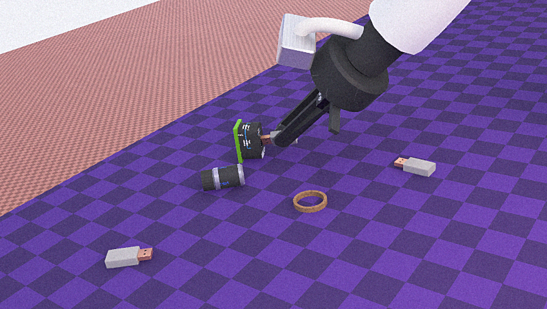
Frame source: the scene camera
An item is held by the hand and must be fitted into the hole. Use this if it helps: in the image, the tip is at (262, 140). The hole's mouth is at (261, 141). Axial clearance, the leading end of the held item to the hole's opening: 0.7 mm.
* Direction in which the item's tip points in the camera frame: [-0.96, 0.11, 0.25]
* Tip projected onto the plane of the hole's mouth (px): (261, 140)
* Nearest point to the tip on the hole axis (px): (261, 140)

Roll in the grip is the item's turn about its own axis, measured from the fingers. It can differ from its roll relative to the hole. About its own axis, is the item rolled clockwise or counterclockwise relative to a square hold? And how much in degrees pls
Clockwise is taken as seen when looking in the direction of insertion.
Hard to tell from this view: somewhere between 14 deg clockwise and 32 deg counterclockwise. I'd look again from closer, or from another side.

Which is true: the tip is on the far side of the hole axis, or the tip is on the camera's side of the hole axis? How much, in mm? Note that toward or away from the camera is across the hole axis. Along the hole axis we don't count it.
Can't tell exactly from this view: somewhere between 12.0 mm to the camera's side and 10.0 mm to the far side. I'd look again from closer, or from another side.

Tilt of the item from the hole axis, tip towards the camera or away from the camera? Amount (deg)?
Away, 3 deg

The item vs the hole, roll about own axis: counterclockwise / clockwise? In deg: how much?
Unclear from this view: probably between 1 deg counterclockwise and 47 deg counterclockwise. I'd look again from closer, or from another side.

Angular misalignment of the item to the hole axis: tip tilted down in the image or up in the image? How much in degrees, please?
Down, 5 deg
